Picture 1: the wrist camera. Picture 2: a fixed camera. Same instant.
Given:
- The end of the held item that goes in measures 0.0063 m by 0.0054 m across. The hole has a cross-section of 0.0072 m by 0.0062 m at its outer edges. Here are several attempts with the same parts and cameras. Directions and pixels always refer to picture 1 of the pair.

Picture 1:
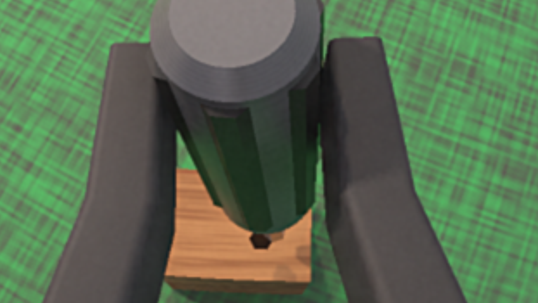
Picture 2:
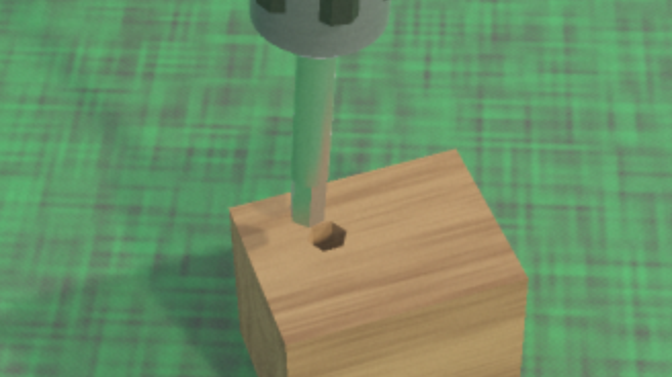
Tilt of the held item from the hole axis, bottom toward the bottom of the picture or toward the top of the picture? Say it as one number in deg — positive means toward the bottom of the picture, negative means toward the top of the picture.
1
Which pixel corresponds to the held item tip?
(274, 232)
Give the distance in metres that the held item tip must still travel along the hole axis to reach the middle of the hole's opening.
0.0073 m

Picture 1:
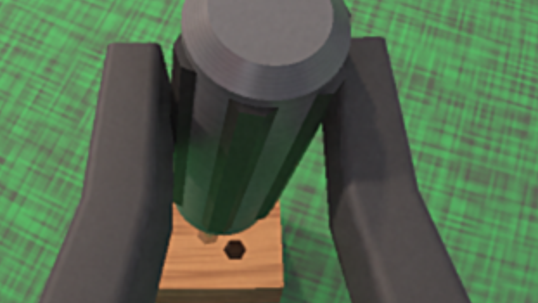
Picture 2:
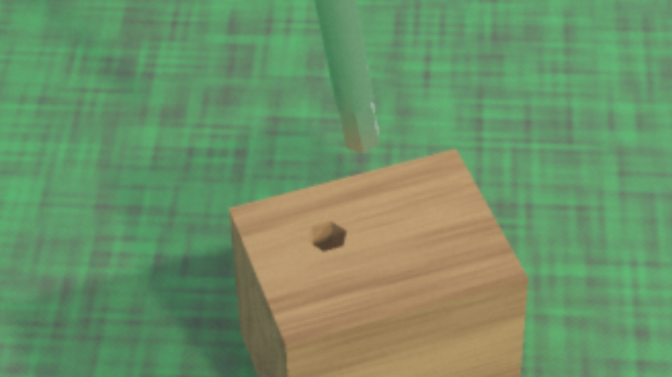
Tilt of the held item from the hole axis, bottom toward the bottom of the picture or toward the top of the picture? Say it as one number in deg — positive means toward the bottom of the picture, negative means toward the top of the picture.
-1
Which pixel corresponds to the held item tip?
(208, 234)
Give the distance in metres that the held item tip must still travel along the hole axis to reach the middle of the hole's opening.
0.0205 m

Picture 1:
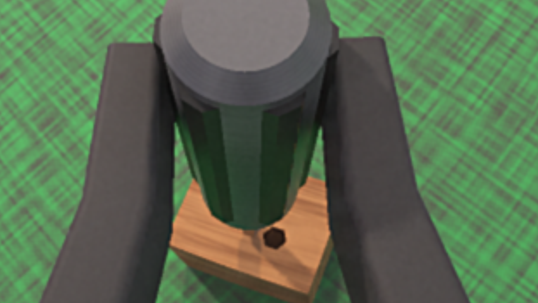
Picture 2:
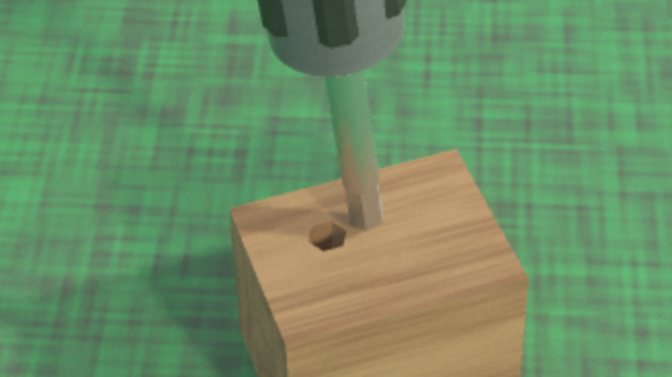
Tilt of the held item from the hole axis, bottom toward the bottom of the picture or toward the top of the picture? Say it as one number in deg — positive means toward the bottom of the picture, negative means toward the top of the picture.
-2
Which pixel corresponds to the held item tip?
(250, 226)
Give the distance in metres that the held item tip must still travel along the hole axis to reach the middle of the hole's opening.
0.0022 m
